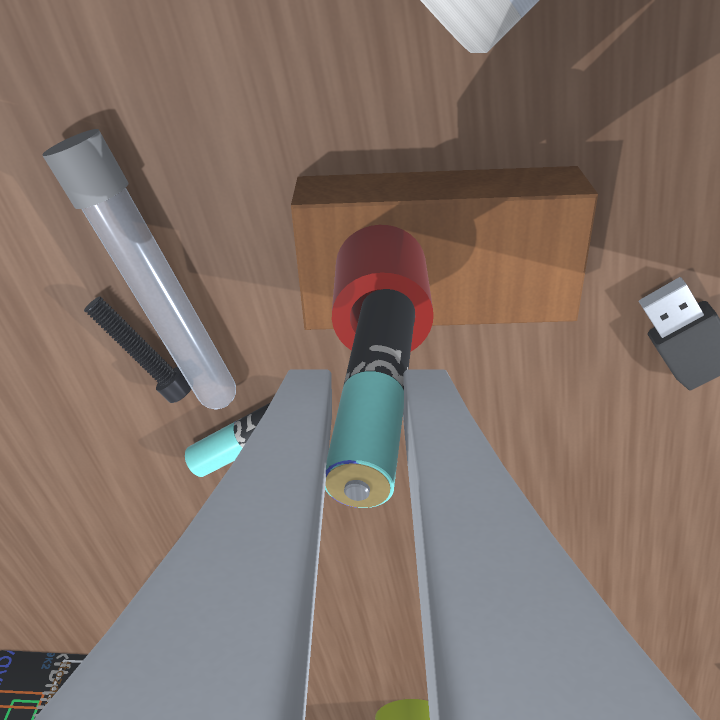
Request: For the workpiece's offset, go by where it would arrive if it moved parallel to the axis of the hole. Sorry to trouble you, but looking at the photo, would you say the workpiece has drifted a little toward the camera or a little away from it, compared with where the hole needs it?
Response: toward
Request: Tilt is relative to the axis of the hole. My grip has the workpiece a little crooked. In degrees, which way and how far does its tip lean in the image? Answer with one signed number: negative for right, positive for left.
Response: -7°
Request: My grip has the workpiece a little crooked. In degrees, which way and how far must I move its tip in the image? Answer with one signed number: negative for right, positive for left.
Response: 7°
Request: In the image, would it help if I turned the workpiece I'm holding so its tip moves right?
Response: No
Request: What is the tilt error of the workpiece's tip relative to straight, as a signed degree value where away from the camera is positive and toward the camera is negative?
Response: -4°
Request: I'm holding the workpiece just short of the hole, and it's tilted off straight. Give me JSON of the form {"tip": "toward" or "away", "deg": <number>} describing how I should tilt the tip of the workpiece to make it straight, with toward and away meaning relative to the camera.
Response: {"tip": "away", "deg": 4}
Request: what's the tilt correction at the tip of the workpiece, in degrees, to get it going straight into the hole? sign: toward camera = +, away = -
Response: -4°
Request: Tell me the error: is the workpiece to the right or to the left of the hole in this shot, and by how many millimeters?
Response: To the right, 1.2 millimeters
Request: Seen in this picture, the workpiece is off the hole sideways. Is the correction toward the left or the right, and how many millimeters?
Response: Toward the left, 1.2 mm
